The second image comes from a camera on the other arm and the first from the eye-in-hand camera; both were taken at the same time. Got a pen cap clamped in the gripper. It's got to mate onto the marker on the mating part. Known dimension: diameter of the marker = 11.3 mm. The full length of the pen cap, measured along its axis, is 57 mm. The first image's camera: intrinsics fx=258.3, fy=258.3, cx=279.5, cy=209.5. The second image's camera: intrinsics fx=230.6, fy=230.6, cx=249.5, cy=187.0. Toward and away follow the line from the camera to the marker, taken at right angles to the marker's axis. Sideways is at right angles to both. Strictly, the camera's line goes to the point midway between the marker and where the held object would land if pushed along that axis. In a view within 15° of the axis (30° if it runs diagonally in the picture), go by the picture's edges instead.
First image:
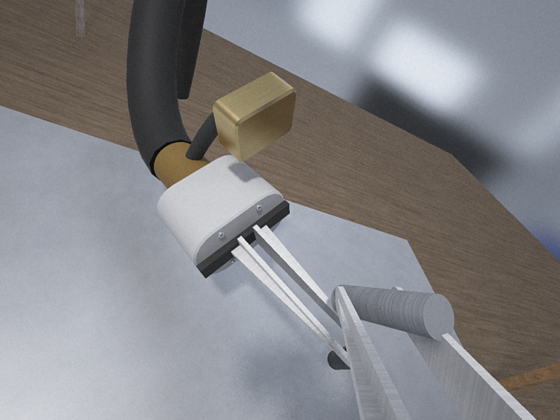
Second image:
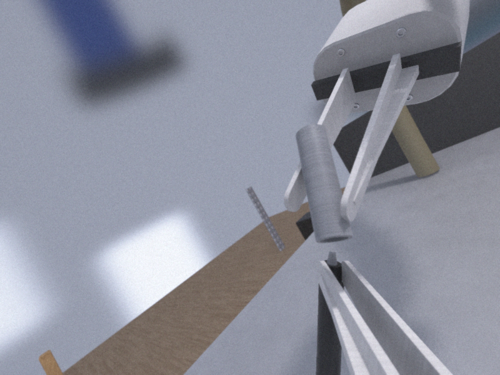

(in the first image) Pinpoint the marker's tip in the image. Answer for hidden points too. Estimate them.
(363, 354)

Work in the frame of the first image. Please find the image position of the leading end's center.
(342, 299)

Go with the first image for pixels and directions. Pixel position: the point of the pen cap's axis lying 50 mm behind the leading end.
(422, 313)

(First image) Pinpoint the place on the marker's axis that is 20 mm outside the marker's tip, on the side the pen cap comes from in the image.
(374, 352)

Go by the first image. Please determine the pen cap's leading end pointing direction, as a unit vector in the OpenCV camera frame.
[-0.39, 0.20, 0.90]

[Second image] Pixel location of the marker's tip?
(332, 250)

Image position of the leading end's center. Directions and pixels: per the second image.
(334, 239)

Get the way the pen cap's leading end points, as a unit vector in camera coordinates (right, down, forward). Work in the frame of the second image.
[0.08, 0.91, -0.40]

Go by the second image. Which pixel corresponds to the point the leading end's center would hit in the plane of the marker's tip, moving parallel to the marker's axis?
(332, 273)

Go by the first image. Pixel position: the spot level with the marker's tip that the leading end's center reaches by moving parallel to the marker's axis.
(337, 305)

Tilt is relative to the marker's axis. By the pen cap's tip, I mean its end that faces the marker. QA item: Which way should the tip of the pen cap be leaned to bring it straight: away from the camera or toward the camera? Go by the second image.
The tip should be leaned 26° away from the camera.

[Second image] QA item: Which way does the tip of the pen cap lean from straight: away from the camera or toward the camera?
The tip leans 26° toward the camera.

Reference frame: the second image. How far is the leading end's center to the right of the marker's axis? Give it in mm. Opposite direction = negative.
0.6

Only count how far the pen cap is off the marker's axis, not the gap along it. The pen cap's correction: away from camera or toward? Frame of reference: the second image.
Away from the camera.

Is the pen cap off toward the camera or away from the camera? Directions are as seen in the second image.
toward the camera

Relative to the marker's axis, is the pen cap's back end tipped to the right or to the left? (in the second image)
left

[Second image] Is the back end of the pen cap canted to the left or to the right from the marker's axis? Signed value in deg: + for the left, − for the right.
14
